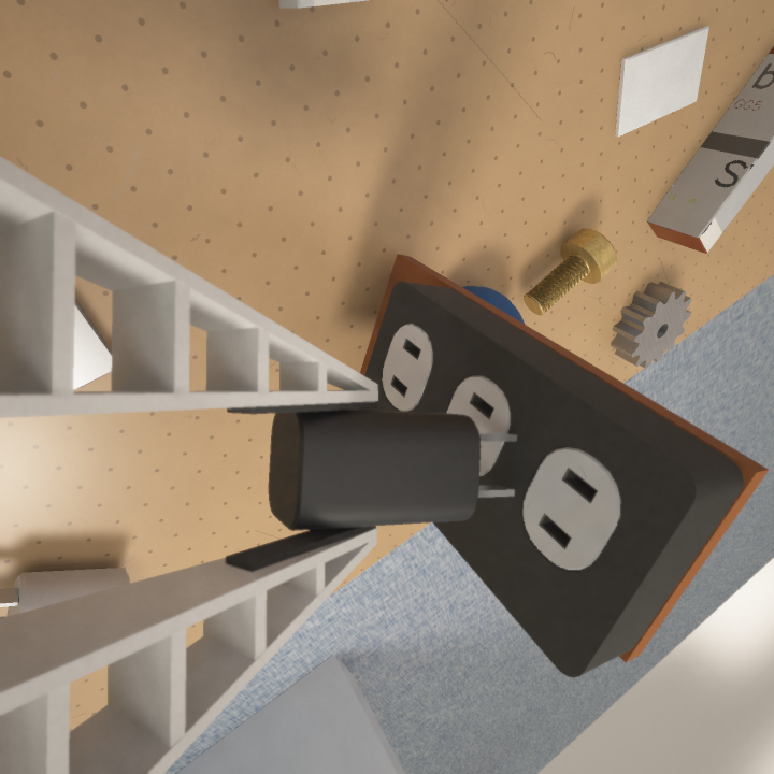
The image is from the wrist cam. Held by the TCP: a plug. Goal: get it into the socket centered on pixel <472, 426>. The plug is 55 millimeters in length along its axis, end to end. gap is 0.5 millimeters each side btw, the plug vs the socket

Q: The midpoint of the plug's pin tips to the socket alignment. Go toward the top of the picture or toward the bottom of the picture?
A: Up
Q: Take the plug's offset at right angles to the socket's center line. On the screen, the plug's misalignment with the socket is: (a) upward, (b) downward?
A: (b) downward
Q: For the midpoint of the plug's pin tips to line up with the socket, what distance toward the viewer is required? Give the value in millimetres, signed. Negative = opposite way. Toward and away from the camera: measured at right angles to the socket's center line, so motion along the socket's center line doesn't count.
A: -11.5
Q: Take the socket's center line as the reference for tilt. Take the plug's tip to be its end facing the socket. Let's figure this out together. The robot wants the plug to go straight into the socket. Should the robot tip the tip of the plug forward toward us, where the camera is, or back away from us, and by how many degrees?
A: Back away from us, 10 degrees.
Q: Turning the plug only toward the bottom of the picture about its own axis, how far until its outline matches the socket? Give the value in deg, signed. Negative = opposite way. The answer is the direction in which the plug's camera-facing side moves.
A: 29
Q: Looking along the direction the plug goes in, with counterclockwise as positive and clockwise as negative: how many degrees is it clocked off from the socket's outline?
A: 29°
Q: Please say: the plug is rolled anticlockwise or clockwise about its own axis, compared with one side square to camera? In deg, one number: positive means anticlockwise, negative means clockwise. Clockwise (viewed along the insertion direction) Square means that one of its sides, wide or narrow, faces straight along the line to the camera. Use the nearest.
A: -8
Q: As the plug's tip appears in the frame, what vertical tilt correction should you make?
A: Tip tilted up
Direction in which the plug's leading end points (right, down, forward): [0.90, 0.06, 0.42]
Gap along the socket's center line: 1.0 mm
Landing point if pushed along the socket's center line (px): (511, 463)
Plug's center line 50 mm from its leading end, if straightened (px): (325, 485)
